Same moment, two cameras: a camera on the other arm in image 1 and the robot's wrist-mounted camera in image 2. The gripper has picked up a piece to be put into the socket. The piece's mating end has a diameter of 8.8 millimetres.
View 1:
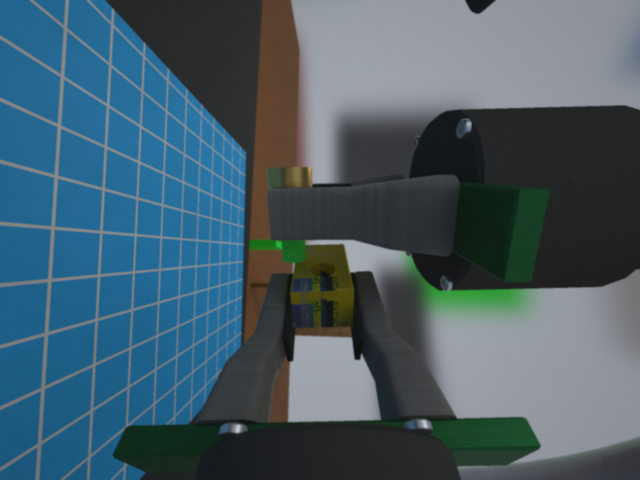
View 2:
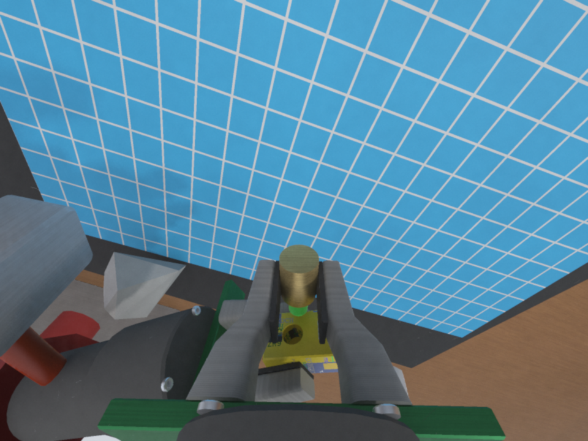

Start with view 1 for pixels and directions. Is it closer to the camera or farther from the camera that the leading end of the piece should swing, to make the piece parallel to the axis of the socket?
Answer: farther
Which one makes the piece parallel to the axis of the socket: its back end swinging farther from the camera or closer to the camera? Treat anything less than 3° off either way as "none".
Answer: closer
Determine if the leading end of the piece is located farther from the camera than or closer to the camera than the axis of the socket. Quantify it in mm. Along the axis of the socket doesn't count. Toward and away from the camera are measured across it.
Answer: farther, 4 mm
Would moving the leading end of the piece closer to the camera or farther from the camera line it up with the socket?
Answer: closer
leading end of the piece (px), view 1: (294, 259)
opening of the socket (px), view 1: (322, 269)
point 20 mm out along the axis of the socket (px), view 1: (321, 218)
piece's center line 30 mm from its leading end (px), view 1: (289, 177)
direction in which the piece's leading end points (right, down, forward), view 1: [0.03, 0.97, 0.25]
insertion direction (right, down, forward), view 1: [0.02, 0.91, 0.42]
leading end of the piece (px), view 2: (298, 308)
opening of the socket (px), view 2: (292, 333)
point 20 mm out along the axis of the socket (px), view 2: (283, 307)
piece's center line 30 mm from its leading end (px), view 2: (299, 263)
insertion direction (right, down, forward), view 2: [0.18, 0.79, 0.58]
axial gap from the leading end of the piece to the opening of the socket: 3 mm
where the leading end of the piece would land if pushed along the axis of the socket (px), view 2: (299, 311)
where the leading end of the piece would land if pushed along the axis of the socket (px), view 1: (294, 265)
